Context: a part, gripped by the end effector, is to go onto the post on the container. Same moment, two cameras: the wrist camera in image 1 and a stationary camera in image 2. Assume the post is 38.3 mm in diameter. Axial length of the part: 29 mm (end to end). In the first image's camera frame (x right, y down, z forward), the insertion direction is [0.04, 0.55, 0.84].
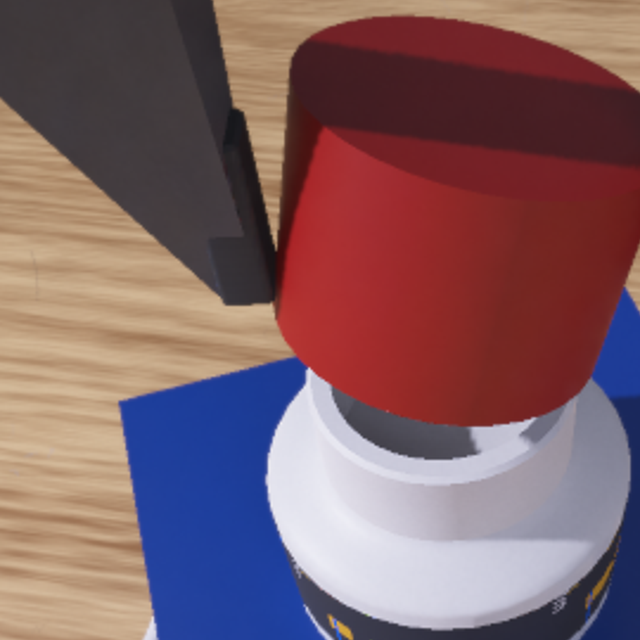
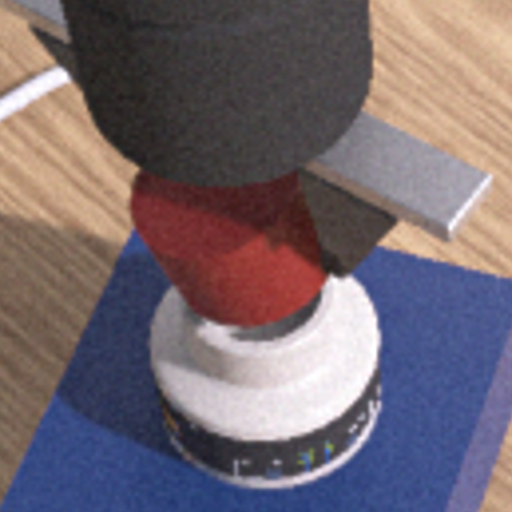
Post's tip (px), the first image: [441, 369]
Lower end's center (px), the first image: [438, 318]
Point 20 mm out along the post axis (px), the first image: [434, 260]
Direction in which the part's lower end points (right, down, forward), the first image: [-0.19, 0.68, 0.71]
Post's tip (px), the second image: [258, 288]
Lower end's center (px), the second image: [259, 253]
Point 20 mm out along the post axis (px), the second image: [252, 238]
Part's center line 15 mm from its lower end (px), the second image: [236, 217]
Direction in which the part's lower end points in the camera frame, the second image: [0.31, 0.49, 0.82]
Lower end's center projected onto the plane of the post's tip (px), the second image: [262, 283]
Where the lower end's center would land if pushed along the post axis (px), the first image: [442, 380]
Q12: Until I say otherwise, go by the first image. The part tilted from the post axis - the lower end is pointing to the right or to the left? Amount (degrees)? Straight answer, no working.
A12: 13° left
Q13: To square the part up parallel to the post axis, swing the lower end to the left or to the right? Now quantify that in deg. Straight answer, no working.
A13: 13° right
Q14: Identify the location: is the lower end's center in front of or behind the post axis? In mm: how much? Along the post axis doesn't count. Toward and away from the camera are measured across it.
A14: 1.9 mm in front
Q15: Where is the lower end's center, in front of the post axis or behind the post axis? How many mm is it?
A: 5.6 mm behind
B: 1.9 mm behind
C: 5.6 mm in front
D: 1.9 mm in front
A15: D
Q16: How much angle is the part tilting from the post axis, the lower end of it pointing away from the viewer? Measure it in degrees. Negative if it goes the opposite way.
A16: -10
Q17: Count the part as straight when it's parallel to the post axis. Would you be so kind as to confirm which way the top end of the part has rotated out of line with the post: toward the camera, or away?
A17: Away
